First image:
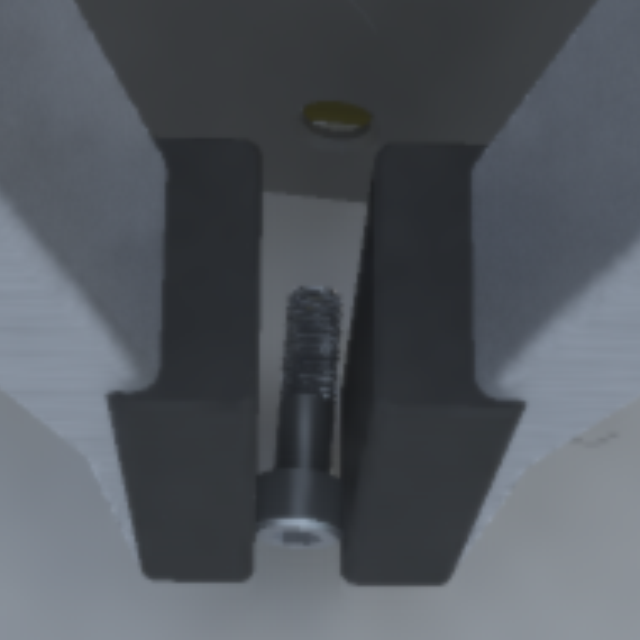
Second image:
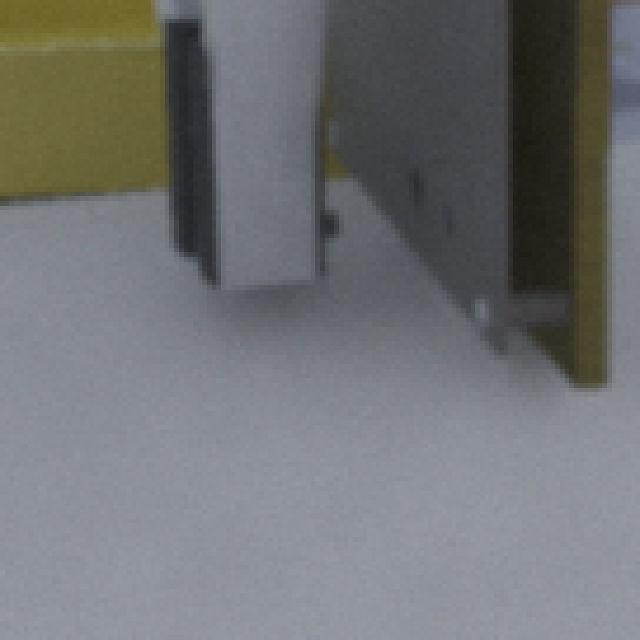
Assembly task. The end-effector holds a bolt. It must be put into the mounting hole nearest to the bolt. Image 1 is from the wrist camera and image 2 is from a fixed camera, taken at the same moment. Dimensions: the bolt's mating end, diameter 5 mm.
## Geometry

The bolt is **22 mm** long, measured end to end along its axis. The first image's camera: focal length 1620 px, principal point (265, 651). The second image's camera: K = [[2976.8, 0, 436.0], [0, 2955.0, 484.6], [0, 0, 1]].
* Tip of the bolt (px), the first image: (315, 297)
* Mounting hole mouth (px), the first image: (335, 127)
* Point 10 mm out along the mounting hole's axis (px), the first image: (323, 232)
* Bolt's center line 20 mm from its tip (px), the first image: (298, 517)
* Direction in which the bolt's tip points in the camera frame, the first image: [0.08, -0.97, 0.21]
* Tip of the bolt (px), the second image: (336, 224)
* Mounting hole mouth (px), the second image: (416, 187)
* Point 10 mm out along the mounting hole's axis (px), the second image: (356, 191)
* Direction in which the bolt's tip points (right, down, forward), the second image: [0.97, -0.13, 0.23]
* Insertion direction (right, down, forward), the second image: [0.97, -0.09, 0.21]
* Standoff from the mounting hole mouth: 13.4 mm
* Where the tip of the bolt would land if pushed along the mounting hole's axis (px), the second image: (416, 218)
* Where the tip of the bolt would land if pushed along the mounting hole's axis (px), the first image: (331, 160)

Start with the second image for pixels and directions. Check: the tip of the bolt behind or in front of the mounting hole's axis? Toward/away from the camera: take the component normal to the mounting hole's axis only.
Behind

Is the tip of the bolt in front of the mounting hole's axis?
No

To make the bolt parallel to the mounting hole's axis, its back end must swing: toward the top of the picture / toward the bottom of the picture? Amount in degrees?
Up, 2°

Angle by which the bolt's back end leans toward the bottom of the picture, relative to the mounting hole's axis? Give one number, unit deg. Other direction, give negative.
2

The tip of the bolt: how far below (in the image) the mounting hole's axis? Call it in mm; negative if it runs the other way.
5.1

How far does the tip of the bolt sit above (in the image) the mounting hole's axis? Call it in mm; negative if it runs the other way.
-5.1

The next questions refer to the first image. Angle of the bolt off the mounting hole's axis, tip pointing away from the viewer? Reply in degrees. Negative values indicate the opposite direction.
-2

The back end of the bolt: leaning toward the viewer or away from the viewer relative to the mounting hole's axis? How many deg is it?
Away, 2°
